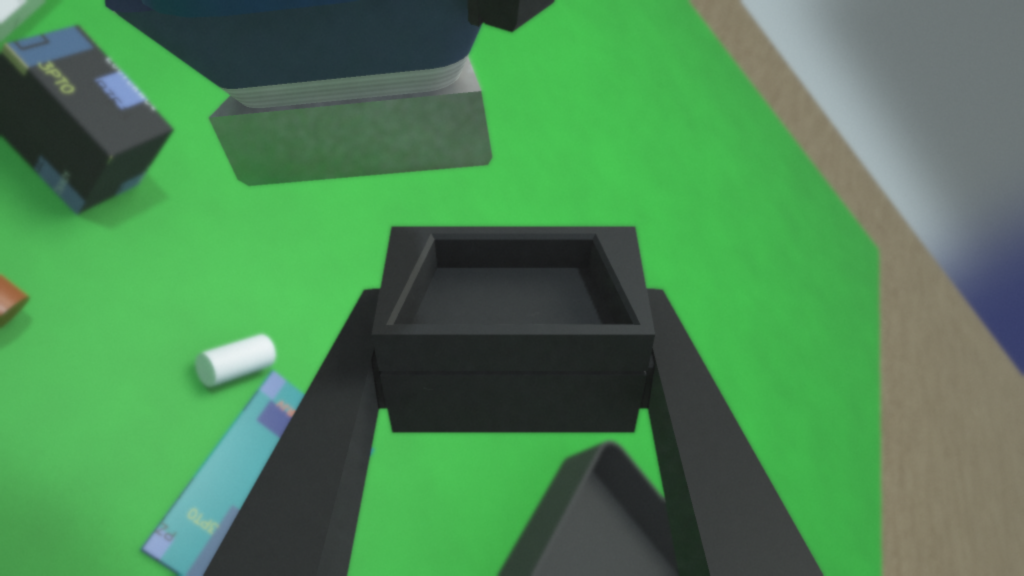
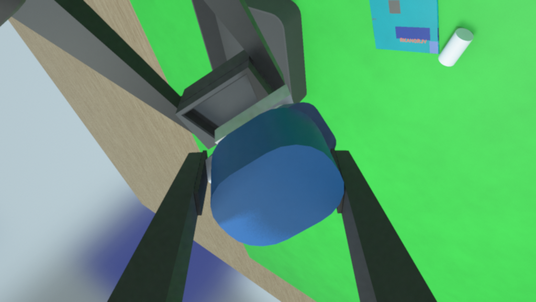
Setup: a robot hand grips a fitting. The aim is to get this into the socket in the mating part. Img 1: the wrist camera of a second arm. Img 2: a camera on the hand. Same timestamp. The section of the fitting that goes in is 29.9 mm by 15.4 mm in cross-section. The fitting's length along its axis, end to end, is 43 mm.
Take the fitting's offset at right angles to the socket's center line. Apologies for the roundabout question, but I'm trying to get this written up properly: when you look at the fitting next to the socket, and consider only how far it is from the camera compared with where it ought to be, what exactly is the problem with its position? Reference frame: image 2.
It's too close to the camera

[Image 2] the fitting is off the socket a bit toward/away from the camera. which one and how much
toward, 10 mm

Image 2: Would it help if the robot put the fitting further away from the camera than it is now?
Yes

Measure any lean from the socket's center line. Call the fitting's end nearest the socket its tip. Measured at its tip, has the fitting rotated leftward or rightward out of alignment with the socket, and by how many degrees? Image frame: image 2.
Leftward, 5.7°

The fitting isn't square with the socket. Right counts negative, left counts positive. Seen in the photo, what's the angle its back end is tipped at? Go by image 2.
-5.7°

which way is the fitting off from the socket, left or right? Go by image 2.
right

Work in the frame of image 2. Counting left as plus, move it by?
14 mm

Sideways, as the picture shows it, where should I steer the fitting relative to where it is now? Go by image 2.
Further left

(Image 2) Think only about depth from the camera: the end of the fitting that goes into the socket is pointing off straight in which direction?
Away from the camera

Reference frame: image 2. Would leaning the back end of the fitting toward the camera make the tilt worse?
Yes
